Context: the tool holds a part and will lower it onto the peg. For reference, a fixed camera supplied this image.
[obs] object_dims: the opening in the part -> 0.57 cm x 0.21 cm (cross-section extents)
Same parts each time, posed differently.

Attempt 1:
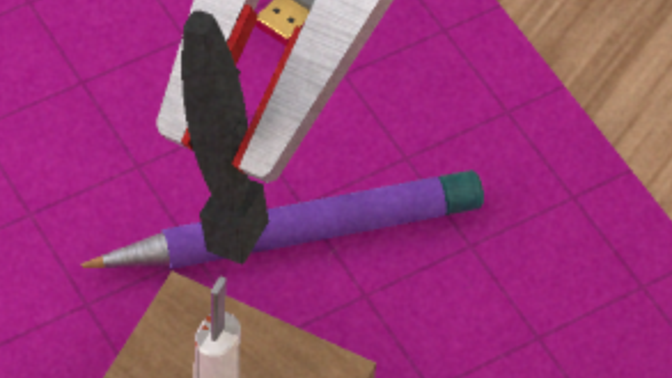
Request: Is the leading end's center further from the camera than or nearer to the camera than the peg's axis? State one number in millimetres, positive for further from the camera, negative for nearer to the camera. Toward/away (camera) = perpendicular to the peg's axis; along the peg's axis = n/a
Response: -6.4
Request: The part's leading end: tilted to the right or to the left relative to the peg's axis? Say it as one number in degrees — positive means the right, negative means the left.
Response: 7
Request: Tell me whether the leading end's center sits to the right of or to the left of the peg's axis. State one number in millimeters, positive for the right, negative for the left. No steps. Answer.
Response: 4.1
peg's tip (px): (218,285)
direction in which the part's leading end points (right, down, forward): [0.12, 0.60, 0.79]

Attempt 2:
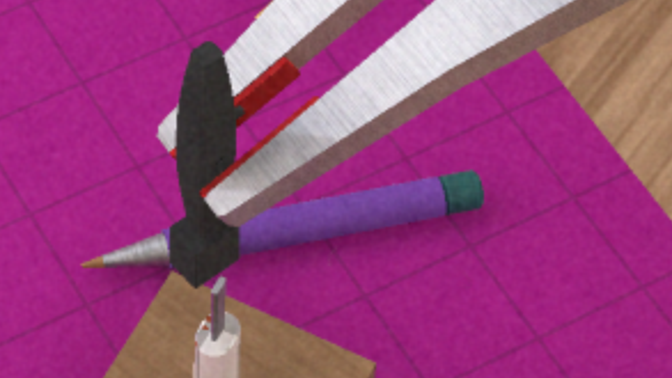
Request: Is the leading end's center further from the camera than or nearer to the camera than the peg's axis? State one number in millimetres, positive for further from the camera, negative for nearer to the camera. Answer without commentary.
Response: -5.8
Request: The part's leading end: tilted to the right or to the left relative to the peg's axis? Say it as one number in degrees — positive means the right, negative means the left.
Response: 0
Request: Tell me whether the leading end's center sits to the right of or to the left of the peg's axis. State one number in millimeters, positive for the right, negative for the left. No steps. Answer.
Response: -3.3
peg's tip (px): (218,285)
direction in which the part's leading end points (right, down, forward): [0.00, 0.60, 0.80]

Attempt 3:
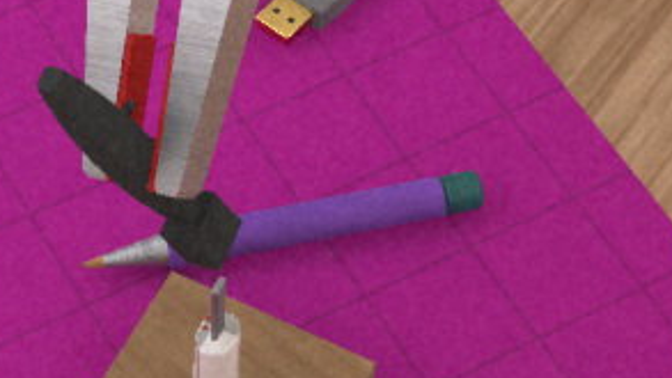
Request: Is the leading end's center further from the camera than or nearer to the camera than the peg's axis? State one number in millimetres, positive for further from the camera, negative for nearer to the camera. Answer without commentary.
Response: -2.1
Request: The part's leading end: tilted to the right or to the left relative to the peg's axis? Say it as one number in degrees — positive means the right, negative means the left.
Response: 27
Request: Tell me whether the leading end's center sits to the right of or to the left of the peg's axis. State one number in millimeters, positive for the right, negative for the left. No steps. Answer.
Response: -1.0
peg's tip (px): (218,285)
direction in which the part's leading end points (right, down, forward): [0.45, 0.48, 0.75]

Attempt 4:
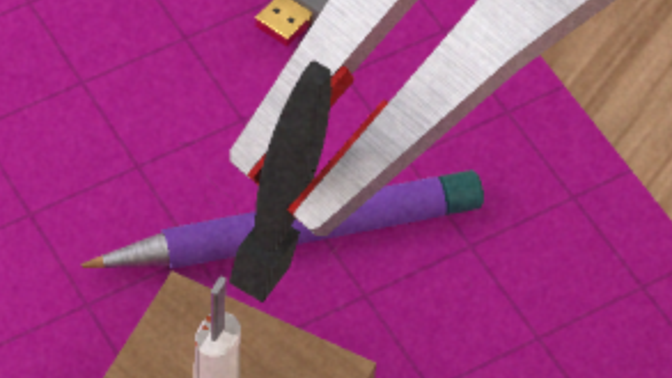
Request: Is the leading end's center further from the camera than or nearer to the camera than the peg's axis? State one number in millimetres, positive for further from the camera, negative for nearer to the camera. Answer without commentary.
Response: 2.6
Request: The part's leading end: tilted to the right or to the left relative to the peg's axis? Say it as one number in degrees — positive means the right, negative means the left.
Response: -8
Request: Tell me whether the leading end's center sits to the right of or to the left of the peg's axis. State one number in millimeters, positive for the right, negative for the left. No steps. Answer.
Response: 9.5
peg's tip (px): (218,285)
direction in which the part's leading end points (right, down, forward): [-0.13, 0.61, 0.78]

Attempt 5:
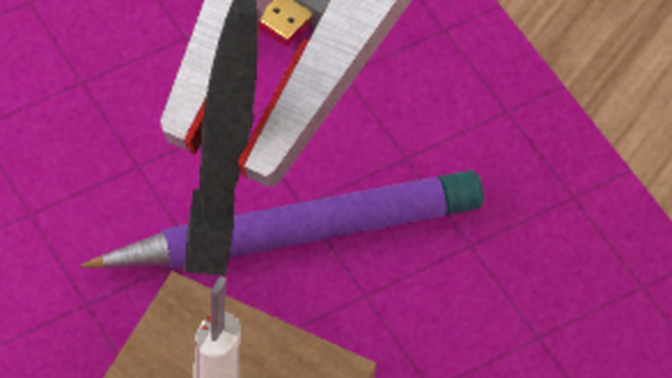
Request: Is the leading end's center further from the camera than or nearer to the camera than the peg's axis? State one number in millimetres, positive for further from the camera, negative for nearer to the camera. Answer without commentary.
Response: 0.4
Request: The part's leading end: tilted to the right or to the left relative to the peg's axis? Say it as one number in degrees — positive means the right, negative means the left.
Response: -5
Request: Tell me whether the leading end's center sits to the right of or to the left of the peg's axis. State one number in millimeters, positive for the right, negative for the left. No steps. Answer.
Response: -3.0
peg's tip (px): (218,285)
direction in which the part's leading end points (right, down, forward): [-0.10, 0.72, 0.69]

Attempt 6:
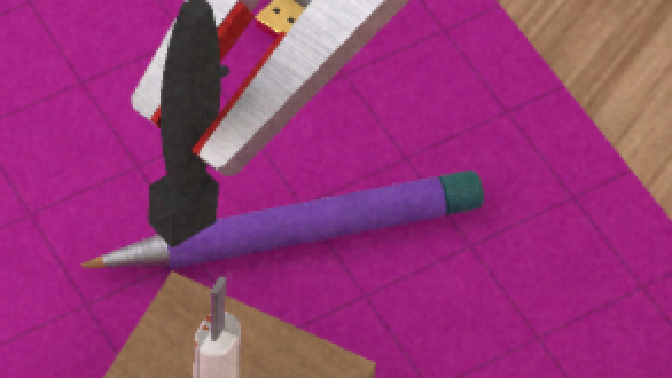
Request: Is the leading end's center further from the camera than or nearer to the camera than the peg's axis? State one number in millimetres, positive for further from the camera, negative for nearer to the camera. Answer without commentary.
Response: 5.2
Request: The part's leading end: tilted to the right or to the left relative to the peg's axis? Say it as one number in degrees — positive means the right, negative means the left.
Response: -2
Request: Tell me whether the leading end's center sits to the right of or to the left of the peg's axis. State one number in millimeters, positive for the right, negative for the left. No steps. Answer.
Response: -8.7
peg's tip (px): (218,285)
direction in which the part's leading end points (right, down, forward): [-0.04, 0.61, 0.79]
